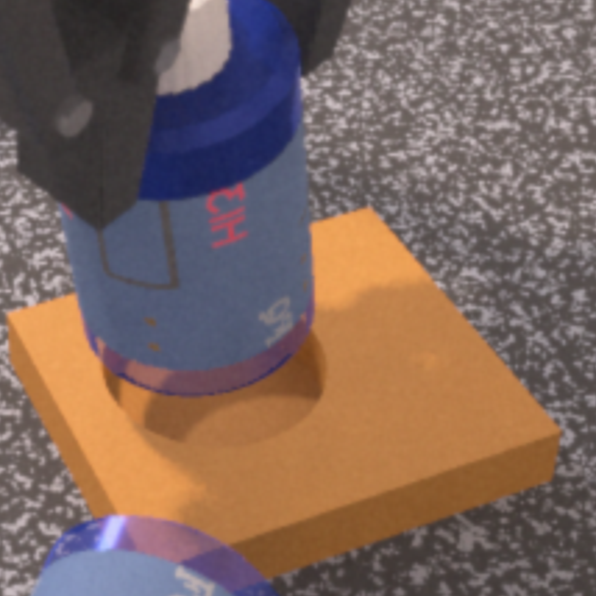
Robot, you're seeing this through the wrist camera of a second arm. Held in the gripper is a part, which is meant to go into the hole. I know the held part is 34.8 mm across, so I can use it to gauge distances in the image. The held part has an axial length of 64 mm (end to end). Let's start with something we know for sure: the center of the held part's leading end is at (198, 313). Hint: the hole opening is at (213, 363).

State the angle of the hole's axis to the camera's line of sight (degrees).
45 degrees

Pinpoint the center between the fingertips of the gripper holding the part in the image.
(181, 109)

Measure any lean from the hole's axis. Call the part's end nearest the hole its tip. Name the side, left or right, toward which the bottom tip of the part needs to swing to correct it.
left

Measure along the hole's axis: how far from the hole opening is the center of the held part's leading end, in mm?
19.8 mm

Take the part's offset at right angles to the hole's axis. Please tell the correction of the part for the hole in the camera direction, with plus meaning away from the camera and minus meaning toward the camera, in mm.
+9.5 mm

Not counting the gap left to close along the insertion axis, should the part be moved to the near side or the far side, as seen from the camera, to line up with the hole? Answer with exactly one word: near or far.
far

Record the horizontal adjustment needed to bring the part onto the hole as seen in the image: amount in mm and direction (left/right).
2.6 mm right

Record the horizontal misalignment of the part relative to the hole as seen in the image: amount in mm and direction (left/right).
2.6 mm left

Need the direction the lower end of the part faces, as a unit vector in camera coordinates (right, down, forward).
[0.16, 0.72, 0.67]

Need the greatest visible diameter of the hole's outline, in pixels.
225 px

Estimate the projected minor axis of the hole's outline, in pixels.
159 px

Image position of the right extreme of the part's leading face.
(302, 310)

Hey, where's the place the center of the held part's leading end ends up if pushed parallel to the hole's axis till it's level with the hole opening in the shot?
(195, 405)

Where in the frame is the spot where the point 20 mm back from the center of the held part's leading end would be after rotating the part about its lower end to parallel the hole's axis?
(201, 211)

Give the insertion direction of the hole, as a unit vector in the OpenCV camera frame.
[0.04, 0.79, 0.61]

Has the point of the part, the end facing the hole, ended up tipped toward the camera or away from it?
Away from it

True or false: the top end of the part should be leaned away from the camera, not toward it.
True
